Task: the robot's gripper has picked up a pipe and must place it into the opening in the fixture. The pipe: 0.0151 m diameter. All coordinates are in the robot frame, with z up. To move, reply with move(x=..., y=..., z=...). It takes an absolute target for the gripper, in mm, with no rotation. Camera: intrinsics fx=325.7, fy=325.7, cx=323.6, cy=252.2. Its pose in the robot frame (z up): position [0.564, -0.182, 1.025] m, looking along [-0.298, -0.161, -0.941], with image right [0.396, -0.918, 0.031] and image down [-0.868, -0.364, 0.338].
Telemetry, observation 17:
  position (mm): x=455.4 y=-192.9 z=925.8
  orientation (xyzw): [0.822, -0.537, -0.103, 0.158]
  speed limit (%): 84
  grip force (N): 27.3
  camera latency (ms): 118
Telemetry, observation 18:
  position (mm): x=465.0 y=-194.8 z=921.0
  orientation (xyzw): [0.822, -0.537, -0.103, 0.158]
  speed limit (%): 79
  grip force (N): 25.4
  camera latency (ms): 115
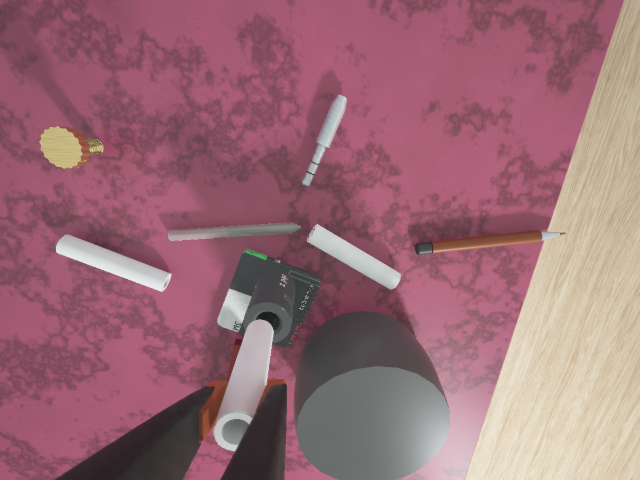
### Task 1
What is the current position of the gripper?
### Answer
x=465.0 y=-194.8 z=921.0
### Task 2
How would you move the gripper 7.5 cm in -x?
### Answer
move(x=390.0, y=-194.8, z=921.0)
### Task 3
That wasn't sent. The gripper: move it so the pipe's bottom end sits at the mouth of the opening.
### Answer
move(x=455.7, y=-199.1, z=895.7)
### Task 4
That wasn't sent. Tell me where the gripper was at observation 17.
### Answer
x=455.4 y=-192.9 z=925.8
